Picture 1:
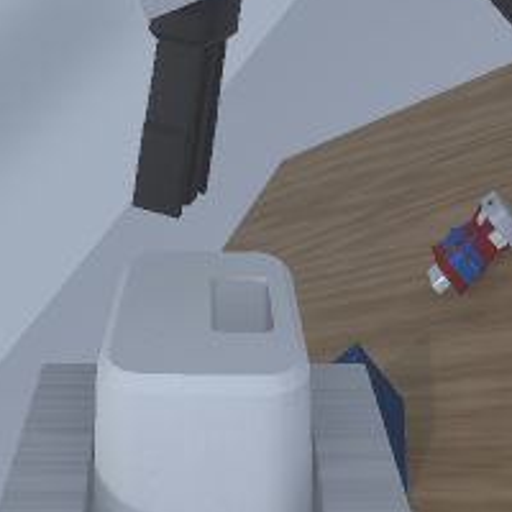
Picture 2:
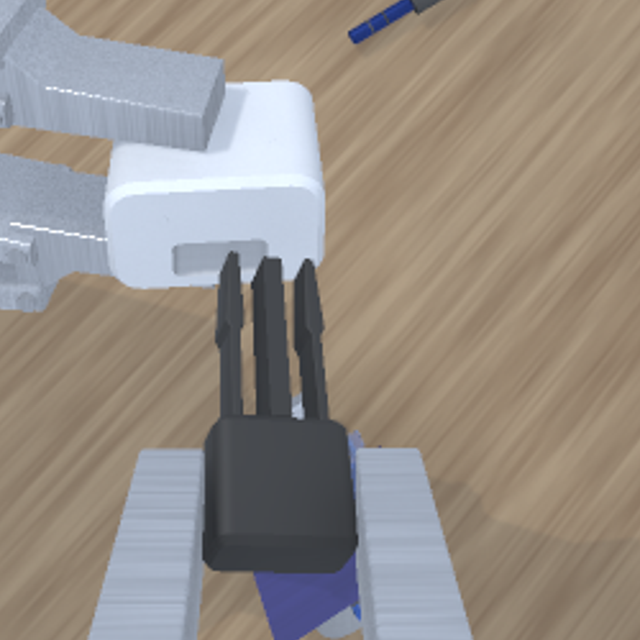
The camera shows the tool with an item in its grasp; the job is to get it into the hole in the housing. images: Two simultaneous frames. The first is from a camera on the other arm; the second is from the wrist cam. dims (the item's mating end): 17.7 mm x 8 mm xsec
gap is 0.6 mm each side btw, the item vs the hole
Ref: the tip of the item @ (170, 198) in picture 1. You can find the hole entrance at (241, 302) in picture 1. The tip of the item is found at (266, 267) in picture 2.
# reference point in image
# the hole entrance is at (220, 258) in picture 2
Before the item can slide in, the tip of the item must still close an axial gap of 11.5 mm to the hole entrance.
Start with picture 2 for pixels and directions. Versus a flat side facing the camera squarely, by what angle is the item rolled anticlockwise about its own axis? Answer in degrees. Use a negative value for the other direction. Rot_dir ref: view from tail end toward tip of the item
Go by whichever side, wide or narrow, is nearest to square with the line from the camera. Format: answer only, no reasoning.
-18
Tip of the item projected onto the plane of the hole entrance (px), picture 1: (169, 277)
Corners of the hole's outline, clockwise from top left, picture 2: (171, 244), (267, 239), (267, 271), (173, 277)
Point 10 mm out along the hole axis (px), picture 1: (240, 229)
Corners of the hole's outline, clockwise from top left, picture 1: (211, 275), (267, 276), (275, 332), (210, 332)
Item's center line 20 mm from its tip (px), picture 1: (189, 70)
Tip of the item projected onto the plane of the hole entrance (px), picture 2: (263, 214)
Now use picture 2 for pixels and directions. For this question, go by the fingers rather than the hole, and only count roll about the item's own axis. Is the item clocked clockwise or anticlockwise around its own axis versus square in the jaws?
Clockwise
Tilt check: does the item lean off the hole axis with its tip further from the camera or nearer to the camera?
Nearer
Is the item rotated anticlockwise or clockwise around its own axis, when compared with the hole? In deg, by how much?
16° clockwise
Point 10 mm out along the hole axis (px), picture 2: (220, 305)
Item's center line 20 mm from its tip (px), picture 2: (272, 390)
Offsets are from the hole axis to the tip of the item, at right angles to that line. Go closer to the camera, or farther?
Farther.
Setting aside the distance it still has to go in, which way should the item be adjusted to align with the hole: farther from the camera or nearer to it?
Farther
